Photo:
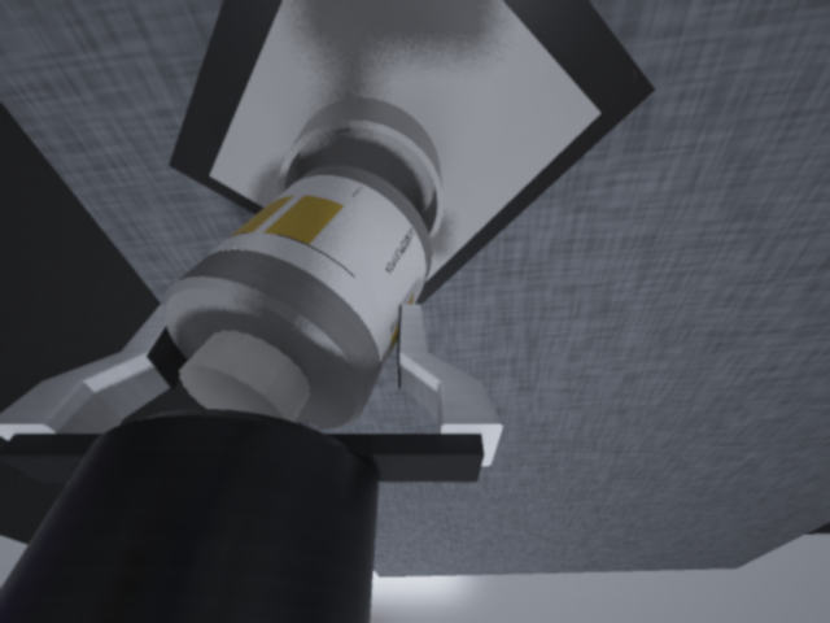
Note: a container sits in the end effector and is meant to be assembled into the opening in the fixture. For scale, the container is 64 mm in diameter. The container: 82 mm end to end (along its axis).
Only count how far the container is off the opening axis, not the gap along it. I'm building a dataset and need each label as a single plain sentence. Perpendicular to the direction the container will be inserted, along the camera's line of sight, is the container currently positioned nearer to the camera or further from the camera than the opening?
It is positioned further from the camera.

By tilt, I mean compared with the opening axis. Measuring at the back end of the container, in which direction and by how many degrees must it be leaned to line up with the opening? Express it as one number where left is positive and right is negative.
-17.5°

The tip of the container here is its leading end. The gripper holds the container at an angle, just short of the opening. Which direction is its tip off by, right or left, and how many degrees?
Right, 17.5 degrees

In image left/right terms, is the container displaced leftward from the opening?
No
